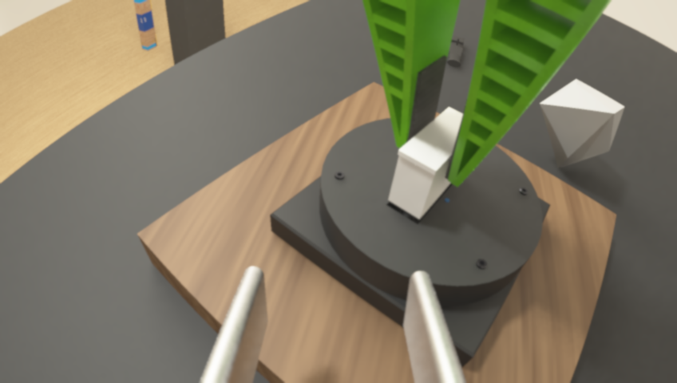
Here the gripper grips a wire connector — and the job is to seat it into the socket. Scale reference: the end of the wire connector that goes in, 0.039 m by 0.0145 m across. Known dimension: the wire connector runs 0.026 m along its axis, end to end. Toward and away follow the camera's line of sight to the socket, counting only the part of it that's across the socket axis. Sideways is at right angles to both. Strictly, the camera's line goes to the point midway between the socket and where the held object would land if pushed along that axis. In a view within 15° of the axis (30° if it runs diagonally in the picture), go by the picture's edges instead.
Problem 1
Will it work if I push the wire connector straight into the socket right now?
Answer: Yes. It's lined up and straight, so slide it straight in.
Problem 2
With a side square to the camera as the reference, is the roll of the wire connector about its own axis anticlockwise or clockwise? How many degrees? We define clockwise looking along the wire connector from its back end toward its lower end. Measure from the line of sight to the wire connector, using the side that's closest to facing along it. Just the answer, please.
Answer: Clockwise, 17.0°
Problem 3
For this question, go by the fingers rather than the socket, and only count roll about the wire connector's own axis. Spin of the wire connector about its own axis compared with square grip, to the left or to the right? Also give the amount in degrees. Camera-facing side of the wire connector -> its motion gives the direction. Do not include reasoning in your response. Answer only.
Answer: Right, 5.4°
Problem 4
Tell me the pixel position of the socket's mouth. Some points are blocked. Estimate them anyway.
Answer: (426, 188)
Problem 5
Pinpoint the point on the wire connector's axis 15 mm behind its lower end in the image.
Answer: (436, 156)
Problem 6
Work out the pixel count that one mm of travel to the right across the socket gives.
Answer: 2.4
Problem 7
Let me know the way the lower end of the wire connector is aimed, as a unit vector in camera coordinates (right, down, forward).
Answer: [-0.08, 0.70, 0.71]
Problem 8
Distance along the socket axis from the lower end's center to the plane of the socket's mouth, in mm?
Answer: 2.5 mm
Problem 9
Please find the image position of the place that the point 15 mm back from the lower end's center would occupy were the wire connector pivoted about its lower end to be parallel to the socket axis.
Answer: (436, 156)
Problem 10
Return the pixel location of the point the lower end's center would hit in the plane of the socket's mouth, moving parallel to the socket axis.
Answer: (426, 188)
